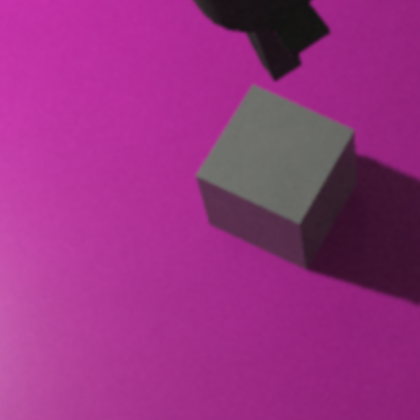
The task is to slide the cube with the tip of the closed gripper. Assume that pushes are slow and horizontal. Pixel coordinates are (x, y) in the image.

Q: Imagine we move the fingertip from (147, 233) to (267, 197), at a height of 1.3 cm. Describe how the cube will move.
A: It slides along with almost no turn.
